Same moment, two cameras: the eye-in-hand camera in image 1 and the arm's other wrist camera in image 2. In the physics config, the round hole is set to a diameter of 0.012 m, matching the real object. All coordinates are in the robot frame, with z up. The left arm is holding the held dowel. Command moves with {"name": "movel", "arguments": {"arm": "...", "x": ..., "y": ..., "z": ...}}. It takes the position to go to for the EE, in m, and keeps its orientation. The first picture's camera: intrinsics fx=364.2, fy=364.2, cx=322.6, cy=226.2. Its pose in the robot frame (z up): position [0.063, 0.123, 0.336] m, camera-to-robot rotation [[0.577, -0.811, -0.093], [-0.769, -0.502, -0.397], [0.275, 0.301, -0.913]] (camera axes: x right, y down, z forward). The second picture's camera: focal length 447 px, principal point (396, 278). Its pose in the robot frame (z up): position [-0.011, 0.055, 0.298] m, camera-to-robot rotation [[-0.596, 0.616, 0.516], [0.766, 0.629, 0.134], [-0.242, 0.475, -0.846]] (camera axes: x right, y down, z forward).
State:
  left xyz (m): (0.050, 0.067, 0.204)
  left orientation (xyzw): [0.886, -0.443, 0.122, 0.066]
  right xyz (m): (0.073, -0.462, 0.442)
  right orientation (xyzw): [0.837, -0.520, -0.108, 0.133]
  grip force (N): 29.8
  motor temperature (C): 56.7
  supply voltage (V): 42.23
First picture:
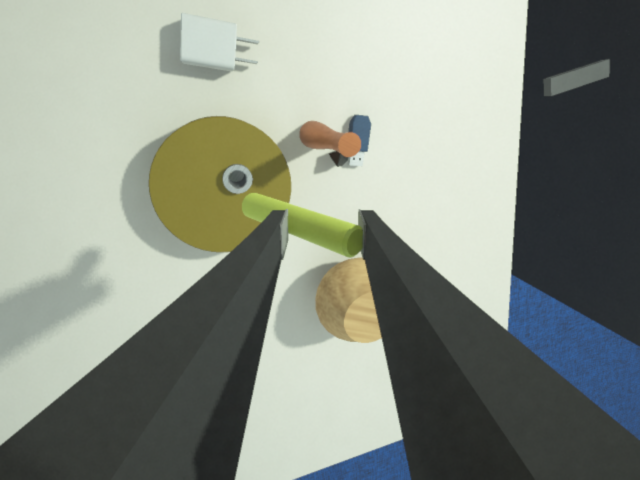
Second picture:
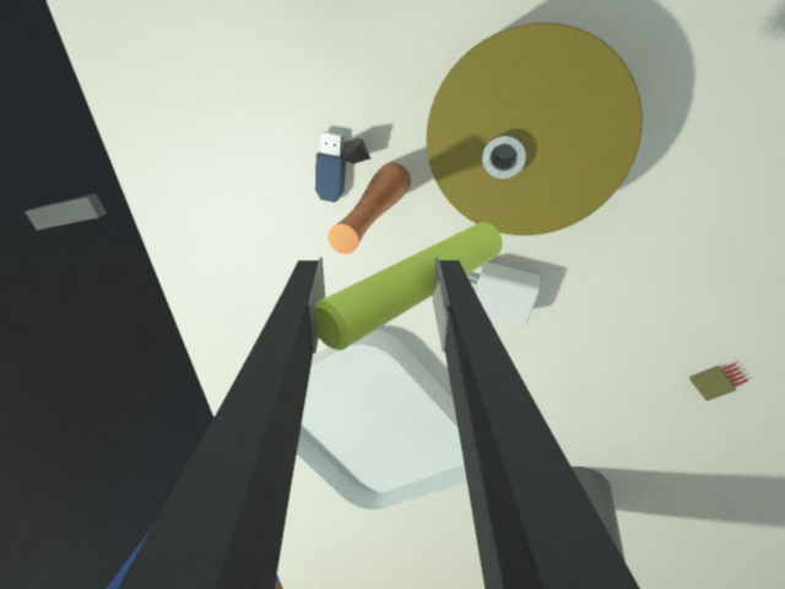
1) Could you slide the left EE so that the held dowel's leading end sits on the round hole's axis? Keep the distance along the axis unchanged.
{"name": "movel", "arguments": {"arm": "left", "x": 0.046, "y": 0.066, "z": 0.204}}

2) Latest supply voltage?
42.23 V

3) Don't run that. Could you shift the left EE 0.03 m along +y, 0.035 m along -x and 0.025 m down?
{"name": "movel", "arguments": {"arm": "left", "x": 0.015, "y": 0.097, "z": 0.179}}
